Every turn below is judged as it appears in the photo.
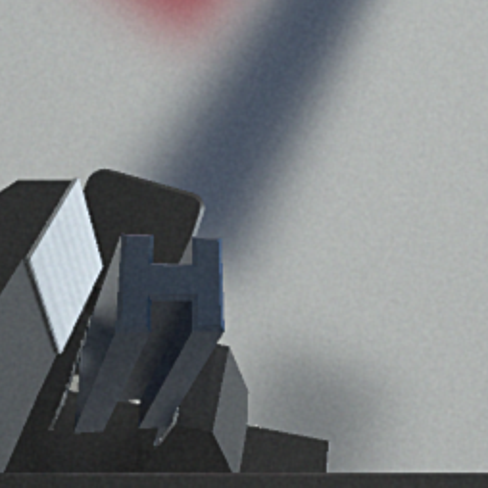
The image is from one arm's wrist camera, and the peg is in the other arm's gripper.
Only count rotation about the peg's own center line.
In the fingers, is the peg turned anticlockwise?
yes
